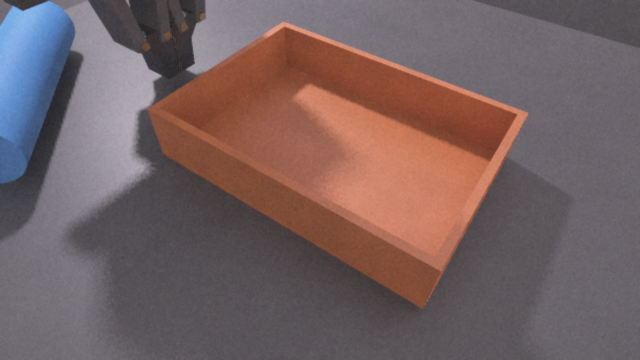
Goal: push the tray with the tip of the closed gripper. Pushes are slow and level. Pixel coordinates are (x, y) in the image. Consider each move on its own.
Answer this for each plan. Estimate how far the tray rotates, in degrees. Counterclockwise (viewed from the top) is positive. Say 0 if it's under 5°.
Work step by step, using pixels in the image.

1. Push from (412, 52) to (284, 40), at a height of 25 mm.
Center of mass: (337, 142)
Looking along the push, its line passes 66 mm right of the center of mass.
Pushing on the right turns it counterclockwise.
Answer: 14

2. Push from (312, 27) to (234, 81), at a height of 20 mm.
Center of mass: (337, 142)
Looking along the push, its line passes 66 mm right of the center of mass.
Pushing on the right turns it counterclockwise.
Answer: 35

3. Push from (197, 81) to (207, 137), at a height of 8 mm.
Center of mass: (337, 142)
Looking along the push, its line passes 63 mm right of the center of mass.
Pushing on the right turns it counterclockwise.
Answer: 14

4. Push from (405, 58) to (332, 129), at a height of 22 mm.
Center of mass: (337, 142)
The line of the push goes through the center of mass.
That leaves almost no lever to turn it.
Answer: 0

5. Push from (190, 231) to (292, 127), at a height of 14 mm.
Center of mass: (337, 142)
Looking along the push, its line passes 23 mm left of the center of mass.
Pushing on the left turns it clockwise.
Answer: -19
